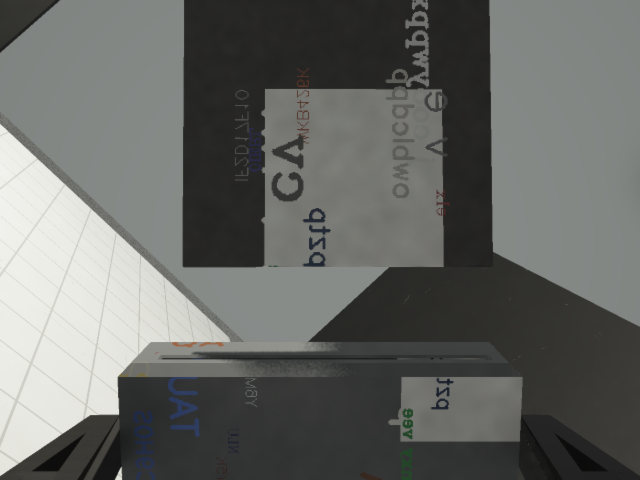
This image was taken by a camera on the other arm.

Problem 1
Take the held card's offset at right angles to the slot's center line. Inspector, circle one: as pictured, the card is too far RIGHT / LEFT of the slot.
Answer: Right
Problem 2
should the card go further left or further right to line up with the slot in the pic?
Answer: further left
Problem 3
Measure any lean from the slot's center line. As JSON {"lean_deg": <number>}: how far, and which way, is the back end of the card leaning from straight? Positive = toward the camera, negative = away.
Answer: {"lean_deg": -10}
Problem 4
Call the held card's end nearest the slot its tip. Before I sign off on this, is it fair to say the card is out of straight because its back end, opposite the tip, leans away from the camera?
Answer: Yes
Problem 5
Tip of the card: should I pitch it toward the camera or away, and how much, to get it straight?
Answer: Away, 10°
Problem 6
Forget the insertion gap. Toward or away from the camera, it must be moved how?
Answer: Toward the camera
